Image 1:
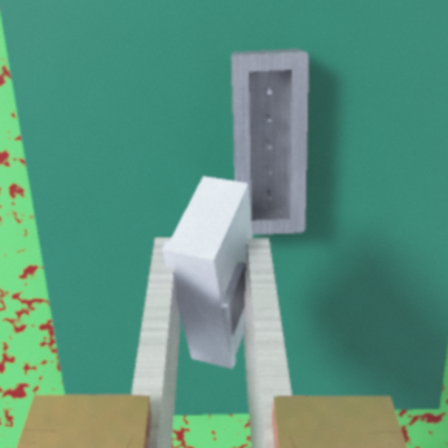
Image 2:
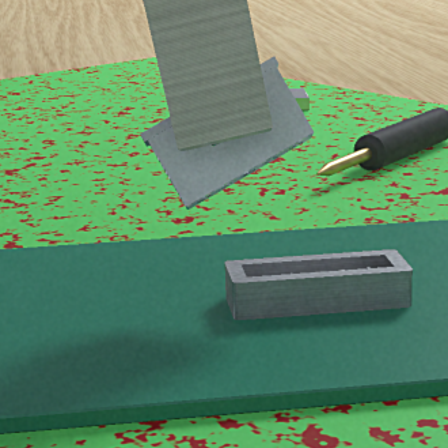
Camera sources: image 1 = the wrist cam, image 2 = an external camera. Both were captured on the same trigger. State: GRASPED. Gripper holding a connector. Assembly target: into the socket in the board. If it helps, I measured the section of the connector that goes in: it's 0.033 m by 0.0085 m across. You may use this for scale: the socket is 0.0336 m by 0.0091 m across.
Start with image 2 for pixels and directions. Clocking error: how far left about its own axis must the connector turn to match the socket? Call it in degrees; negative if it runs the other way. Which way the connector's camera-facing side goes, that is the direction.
-1
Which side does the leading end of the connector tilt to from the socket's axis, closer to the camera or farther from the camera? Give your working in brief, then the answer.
If it were straight, the connector would be seen about 76° from end-on
It's seen about 94° from end-on
Its tail end leans 94 - 76 = 18° farther from the camera, so its leading end points closer to the camera
Answer: Closer
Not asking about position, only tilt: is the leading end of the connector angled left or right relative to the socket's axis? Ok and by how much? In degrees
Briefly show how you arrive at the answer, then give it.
Leading end at (250, 172)
10 mm back along its center line: (228, 133)
If it were straight, that would be at (249, 128)
The difference has a component of 21.7 px left
At about 4.45 px/mm, that's 21.7 / 4.45 = 4.9 mm
Its tail end leans asin(4.9 / 10) = 29° that way, so its leading end points right
Answer: Right, 29 degrees
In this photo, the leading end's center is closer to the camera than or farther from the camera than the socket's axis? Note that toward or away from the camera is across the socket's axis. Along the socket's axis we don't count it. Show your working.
Image 2: leading end at (250, 172), socket at (317, 265)
Image 1: leading end at (233, 239), socket at (270, 148)
Let g be the gap along the axis, d the offset away from image 2's camera, and s the offset to the right in image 2
s ≈ -14.8 mm
In image 2 it looks 21.2 mm out along the axis: 0.95 g + 0.31 d + 0.01 s = 21.2
In image 1 it looks -12.9 mm across the axis (right is positive): -0.88 d + 0.47 s = -12.9
Solving: g = 20.3 mm, d = 6.8 mm
Answer: Farther
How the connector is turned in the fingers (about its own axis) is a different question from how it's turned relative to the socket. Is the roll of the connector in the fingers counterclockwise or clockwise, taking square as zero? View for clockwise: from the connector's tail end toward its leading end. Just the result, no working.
Counterclockwise
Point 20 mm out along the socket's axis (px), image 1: (279, 172)
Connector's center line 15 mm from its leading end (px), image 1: (208, 297)
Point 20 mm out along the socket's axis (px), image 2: (316, 179)
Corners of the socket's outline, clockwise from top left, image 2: (240, 264), (384, 254), (394, 266), (246, 277)
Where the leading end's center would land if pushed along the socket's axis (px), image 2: (252, 257)
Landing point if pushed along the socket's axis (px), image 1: (231, 207)
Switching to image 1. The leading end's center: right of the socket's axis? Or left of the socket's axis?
Left
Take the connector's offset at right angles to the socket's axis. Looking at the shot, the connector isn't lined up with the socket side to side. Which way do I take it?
Right
